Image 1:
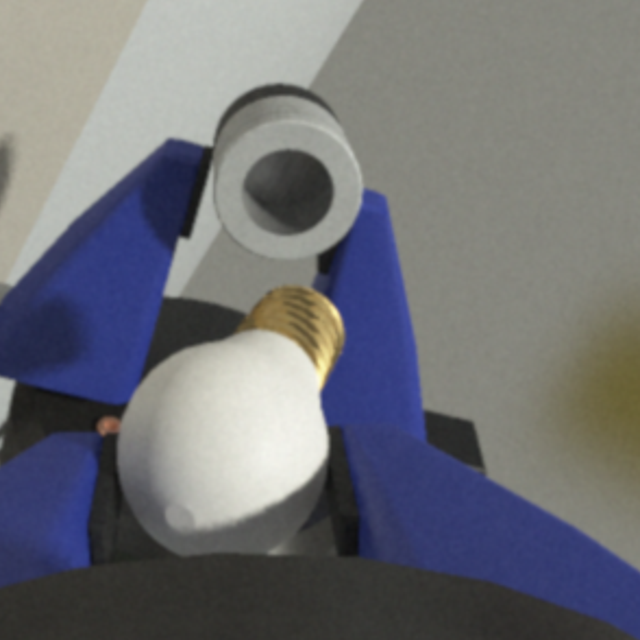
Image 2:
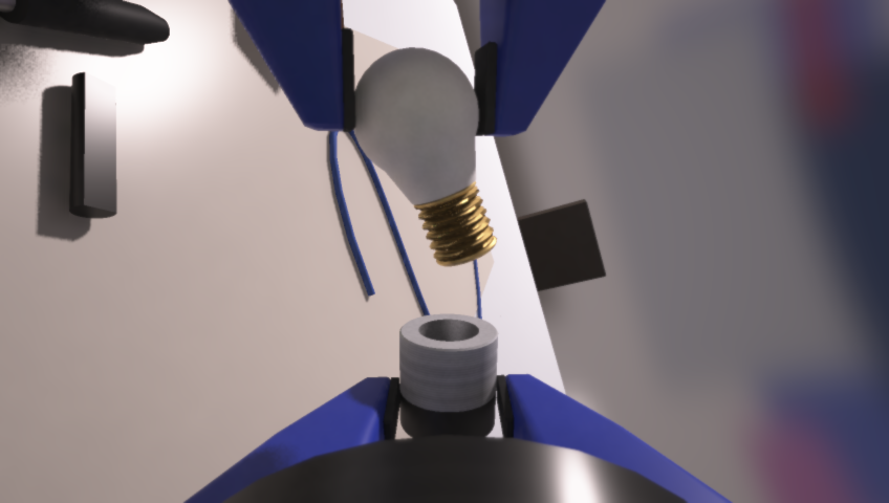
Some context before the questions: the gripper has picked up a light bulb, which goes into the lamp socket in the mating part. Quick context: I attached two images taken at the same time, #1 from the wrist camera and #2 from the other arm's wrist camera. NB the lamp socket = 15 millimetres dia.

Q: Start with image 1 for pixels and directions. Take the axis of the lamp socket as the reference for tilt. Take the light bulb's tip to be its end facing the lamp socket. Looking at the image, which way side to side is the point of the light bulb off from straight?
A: Right
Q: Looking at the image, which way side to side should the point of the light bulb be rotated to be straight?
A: Left
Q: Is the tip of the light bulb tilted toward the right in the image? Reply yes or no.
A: yes
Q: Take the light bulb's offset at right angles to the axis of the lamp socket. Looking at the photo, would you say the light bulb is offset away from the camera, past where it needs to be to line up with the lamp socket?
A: Yes
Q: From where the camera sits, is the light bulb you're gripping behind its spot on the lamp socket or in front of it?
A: Behind
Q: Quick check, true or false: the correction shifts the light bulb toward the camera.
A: True
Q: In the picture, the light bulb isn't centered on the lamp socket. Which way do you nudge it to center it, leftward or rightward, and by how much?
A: Rightward, 2 mm
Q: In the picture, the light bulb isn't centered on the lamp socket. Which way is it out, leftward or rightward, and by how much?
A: Leftward, 2 mm
